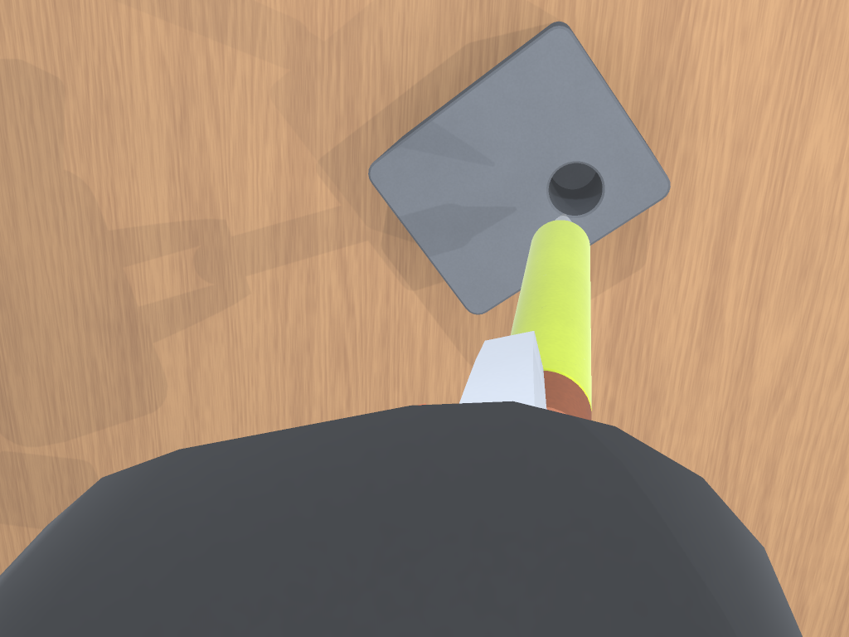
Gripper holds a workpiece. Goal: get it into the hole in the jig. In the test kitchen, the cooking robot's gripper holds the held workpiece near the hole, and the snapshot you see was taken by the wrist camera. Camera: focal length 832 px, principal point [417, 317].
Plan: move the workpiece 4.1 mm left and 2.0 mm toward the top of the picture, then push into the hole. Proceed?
Not yet. That move goes the wrong way. Shift the workpiece 4.1 mm right and 2.0 mm toward the top of the picture. Then slide it straight in.
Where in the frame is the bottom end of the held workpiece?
[563, 216]
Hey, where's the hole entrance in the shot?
[575, 190]
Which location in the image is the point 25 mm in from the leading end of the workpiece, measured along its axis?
[561, 238]
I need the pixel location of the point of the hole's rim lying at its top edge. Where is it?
[577, 163]
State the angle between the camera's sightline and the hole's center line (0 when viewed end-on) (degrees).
12
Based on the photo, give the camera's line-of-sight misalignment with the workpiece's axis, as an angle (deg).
14
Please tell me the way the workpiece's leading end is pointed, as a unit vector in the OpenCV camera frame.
[0.19, -0.36, 0.91]
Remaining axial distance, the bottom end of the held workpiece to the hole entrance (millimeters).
Unclear when looking along the axis: probably 7 to 38 mm. A side view would help.
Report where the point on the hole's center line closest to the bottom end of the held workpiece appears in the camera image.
[577, 210]
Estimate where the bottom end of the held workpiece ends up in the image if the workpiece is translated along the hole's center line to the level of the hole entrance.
[563, 195]
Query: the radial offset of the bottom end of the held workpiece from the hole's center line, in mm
4.6
